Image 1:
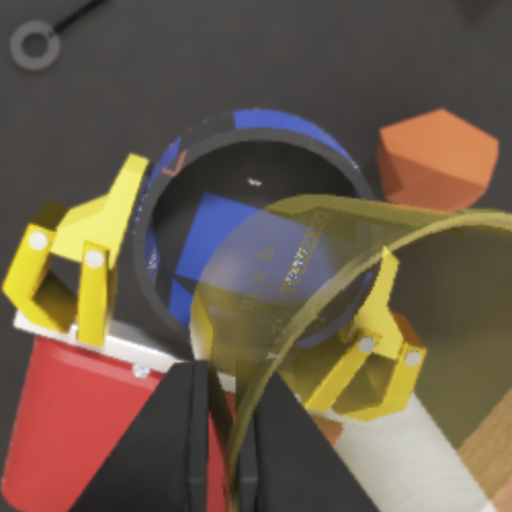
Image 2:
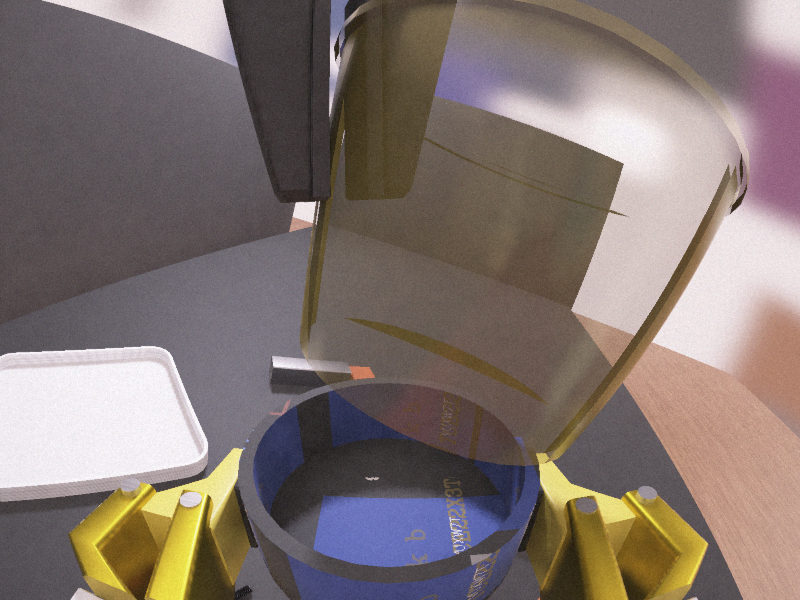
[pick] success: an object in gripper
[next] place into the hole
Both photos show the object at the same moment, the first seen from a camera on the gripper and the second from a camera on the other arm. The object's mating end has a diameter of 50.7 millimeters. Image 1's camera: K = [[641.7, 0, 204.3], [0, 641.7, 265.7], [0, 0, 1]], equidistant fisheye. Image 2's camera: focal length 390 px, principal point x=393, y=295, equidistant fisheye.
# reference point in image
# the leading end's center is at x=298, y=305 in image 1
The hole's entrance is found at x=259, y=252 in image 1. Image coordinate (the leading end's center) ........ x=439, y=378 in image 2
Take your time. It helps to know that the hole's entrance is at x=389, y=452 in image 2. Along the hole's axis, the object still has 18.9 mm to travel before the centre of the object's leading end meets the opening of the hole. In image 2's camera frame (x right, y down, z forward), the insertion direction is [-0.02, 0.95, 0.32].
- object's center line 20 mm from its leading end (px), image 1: x=346, y=348
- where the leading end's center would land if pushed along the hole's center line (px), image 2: x=432, y=458
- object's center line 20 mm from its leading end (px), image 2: x=483, y=273
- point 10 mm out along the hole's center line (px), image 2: x=389, y=413
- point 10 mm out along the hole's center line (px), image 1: x=262, y=269

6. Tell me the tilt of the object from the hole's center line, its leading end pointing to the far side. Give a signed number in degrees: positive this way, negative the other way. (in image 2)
-10

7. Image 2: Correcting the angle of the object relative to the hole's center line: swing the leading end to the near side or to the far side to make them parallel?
far side

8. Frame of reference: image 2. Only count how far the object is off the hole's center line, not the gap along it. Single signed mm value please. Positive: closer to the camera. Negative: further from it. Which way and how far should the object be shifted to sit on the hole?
-1.1

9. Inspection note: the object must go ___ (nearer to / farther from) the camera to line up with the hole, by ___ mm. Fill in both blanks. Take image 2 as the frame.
Farther from, 1.1 mm
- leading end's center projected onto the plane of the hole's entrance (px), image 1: x=290, y=268

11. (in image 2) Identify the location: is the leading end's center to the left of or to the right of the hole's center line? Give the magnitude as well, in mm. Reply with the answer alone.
8.8 mm right

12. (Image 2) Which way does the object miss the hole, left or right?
right

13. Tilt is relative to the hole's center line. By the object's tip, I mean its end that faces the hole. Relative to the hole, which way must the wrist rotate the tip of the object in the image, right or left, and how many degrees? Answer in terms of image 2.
Right, 19 degrees
